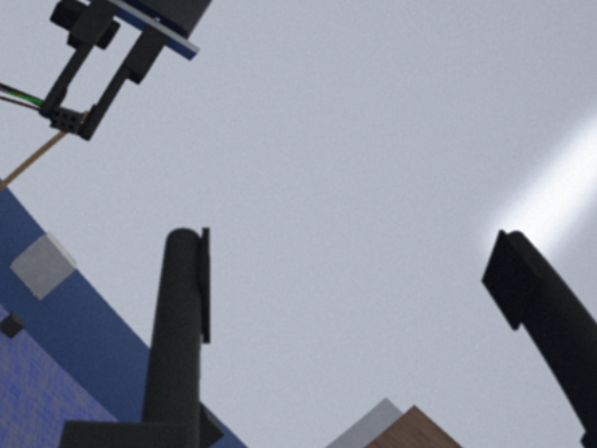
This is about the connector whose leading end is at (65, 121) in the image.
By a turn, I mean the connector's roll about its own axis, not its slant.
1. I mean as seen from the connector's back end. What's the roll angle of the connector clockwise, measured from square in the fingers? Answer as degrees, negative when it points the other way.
+11
